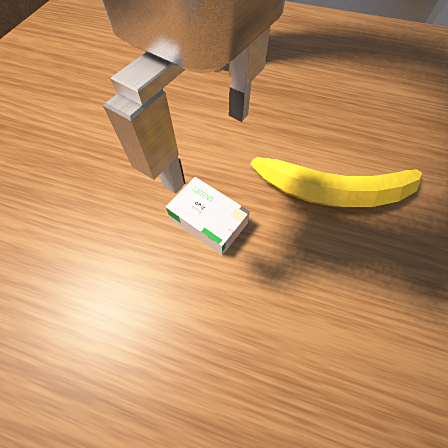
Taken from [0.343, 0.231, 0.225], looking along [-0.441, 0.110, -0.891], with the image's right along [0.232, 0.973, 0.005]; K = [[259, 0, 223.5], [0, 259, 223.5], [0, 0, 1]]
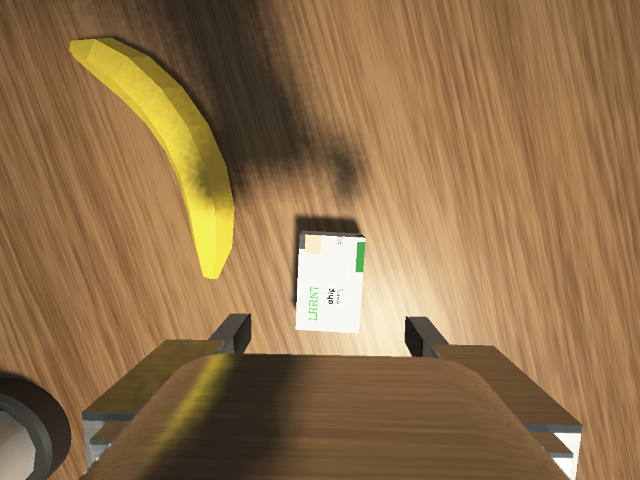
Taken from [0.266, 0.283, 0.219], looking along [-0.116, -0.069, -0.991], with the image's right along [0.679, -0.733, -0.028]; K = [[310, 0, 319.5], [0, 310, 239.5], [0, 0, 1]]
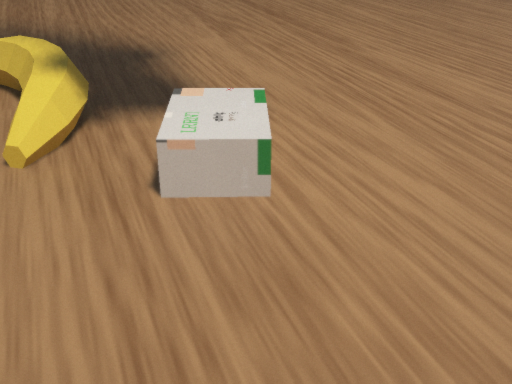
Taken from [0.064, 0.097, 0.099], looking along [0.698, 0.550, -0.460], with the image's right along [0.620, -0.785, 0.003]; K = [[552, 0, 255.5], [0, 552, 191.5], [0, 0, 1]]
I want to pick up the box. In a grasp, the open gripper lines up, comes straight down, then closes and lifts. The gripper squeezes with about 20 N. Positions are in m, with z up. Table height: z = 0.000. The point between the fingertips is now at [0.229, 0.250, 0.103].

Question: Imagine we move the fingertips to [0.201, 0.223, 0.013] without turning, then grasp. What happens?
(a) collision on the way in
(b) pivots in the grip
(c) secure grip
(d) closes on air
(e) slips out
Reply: c

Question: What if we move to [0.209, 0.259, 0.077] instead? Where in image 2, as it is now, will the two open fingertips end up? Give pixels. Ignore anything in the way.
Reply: [223, 319] and [347, 321]

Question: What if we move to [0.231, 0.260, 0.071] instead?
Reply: [255, 283] and [377, 284]

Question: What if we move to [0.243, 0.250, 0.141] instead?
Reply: [251, 346] and [478, 351]

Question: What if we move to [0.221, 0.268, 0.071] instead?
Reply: [229, 286] and [351, 287]
